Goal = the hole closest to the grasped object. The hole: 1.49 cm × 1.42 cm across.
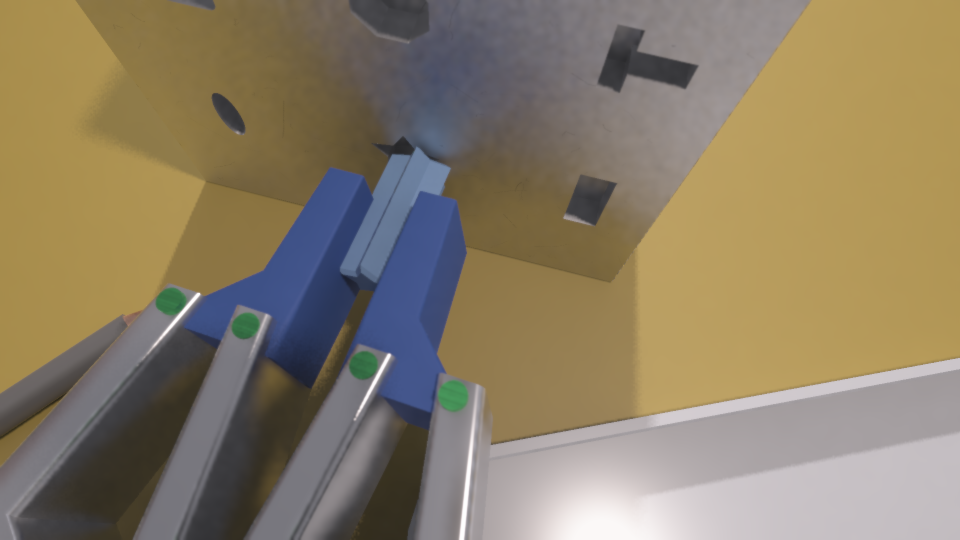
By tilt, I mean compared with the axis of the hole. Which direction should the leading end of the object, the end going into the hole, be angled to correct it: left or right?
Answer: left
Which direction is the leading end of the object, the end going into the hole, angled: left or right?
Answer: right
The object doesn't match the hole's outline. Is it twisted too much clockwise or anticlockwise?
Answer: anticlockwise
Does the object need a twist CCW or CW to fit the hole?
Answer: It needs a 9° twist CW.
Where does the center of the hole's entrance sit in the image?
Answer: (405, 157)
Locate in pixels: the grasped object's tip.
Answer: (424, 164)
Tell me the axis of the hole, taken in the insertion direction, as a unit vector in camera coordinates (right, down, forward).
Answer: [0.24, -0.89, 0.39]
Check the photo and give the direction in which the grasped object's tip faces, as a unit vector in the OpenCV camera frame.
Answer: [0.33, -0.86, 0.39]
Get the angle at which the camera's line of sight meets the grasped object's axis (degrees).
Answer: 60°
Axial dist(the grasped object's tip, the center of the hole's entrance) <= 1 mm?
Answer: Yes
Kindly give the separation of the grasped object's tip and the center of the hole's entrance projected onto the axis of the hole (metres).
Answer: 0.0006 m
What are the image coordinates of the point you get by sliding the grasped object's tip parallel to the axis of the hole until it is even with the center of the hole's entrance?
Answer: (425, 162)
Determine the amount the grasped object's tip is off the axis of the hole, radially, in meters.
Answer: 0.0043 m
